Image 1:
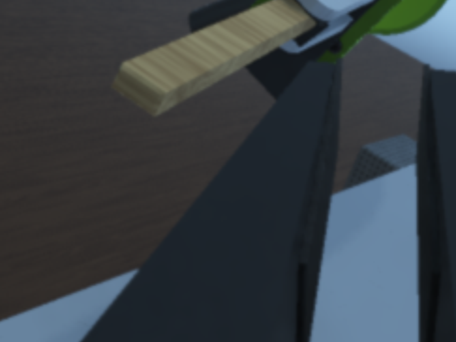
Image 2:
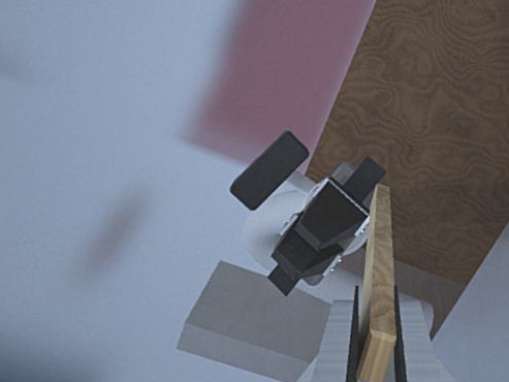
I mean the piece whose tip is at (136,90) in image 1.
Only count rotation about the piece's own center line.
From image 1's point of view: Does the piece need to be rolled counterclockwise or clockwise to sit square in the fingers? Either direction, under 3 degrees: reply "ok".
Clockwise
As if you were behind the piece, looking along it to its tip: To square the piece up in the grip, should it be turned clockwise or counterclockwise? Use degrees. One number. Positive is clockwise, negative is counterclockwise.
-16
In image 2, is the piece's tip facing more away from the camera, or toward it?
Away
